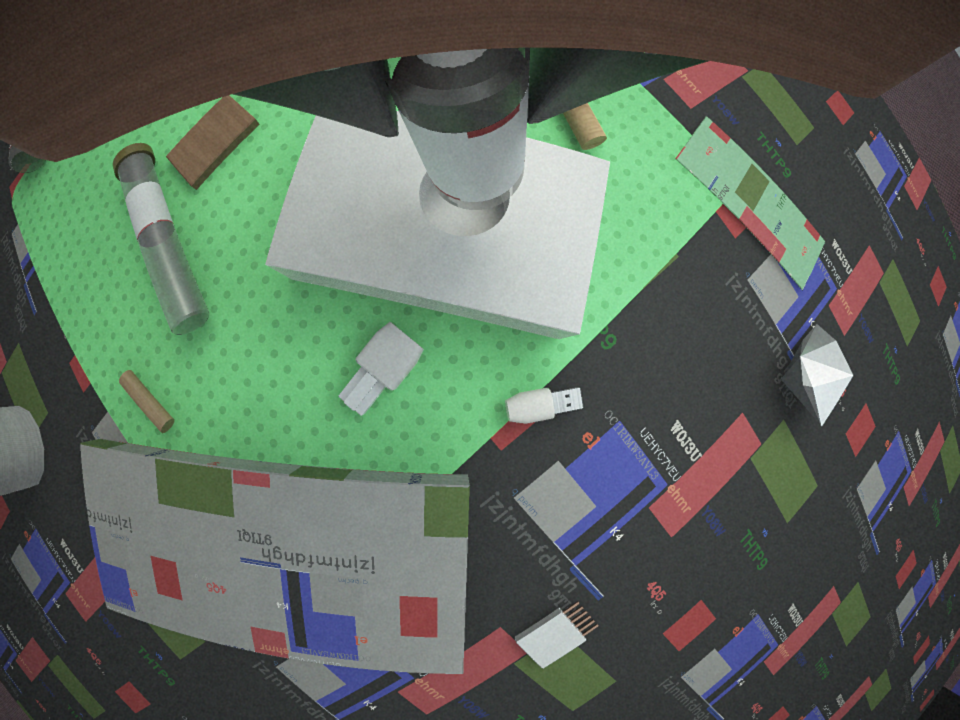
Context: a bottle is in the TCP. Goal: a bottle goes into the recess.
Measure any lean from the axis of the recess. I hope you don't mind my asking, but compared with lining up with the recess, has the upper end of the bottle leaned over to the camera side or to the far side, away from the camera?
Camera side
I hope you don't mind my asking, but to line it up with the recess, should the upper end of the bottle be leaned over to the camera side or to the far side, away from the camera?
Far side
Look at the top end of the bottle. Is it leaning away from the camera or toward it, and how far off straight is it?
Toward the camera, 2 degrees
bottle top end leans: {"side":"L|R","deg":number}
{"side":"L","deg":8}
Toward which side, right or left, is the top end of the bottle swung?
left
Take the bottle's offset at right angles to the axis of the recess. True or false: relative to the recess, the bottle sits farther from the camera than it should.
False
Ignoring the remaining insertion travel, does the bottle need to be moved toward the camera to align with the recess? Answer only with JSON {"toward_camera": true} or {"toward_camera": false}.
{"toward_camera": false}
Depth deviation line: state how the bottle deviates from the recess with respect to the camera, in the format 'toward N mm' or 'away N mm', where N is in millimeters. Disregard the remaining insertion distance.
toward 2.6 mm
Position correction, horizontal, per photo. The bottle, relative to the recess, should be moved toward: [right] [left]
Left
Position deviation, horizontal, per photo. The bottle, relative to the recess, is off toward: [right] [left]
Right
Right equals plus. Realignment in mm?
-3.1 mm
